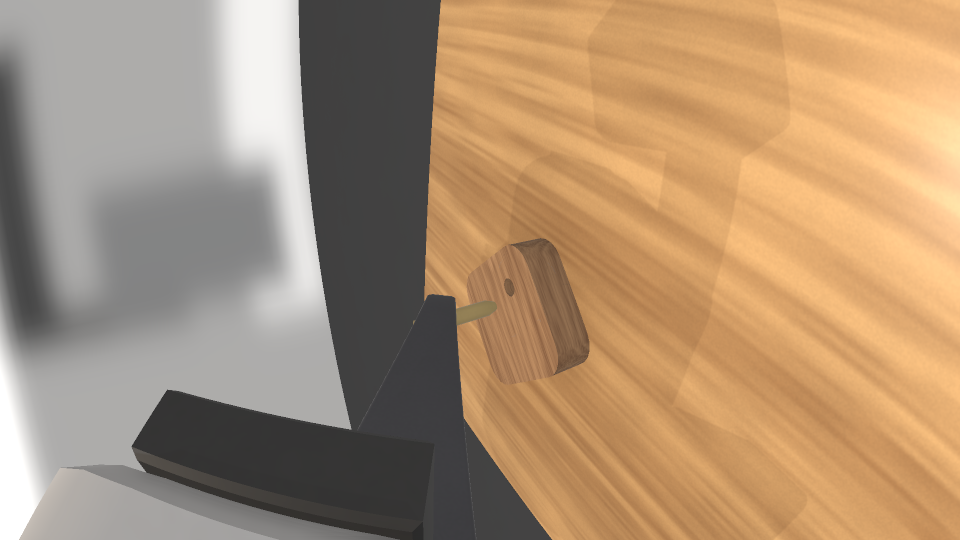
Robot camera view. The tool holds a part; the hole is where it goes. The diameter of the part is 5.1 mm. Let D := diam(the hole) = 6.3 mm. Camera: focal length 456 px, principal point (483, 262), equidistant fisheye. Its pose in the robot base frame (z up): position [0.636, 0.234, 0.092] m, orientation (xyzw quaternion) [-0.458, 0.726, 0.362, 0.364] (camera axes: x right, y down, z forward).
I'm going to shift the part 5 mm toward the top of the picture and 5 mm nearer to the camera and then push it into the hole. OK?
Not yet. That move goes the wrong way. Tilt the part's back end 3° further from the camera, pivoting on its tip. Move the part 5 mm toward the top of the picture and 5 mm further from the camera. Then guide it straight in.

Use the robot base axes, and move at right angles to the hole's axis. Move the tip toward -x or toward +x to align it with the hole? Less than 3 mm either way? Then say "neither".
+x

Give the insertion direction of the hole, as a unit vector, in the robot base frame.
[0.00, 0.00, -1.00]

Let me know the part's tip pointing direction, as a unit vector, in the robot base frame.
[0.02, 0.04, -1.00]

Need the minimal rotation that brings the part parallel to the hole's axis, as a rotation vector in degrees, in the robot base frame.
[-2, 1, 0]
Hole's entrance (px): (509, 287)
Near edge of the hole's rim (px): (513, 286)
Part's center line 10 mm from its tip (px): (467, 313)
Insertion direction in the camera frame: [0.86, -0.19, 0.47]
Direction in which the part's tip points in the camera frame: [0.84, -0.20, 0.51]
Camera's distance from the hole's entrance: 15.5 cm
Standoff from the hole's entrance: 10 mm
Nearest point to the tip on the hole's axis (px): (484, 294)
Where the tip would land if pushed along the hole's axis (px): (519, 298)
